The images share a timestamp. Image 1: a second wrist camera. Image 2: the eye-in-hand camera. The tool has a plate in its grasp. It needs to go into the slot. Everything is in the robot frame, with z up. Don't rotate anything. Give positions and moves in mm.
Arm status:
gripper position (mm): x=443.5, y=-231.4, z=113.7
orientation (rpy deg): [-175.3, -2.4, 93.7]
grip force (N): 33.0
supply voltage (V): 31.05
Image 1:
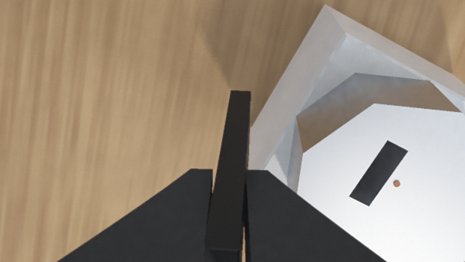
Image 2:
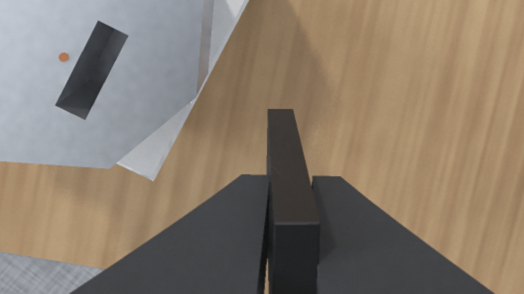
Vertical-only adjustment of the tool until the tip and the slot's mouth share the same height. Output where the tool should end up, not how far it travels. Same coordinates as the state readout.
x=443.5, y=-231.4, z=109.2
